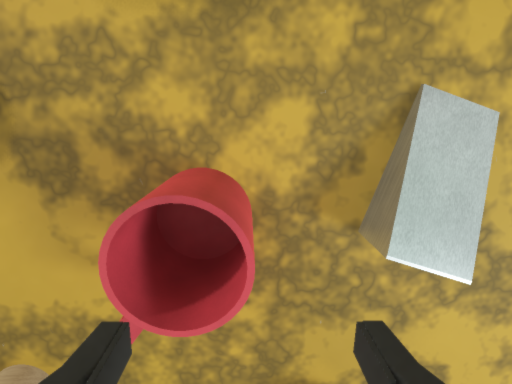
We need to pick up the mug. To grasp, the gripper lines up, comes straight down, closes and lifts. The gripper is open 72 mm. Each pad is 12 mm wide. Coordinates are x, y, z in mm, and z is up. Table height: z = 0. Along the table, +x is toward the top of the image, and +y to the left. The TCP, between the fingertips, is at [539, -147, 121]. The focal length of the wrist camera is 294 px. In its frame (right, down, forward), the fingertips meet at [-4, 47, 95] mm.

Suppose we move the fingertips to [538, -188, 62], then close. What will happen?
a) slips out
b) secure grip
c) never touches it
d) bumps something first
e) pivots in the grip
d

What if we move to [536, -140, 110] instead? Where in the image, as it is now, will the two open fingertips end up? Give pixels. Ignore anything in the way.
[122, 323] and [323, 322]

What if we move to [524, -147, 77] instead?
[169, 296] and [319, 296]
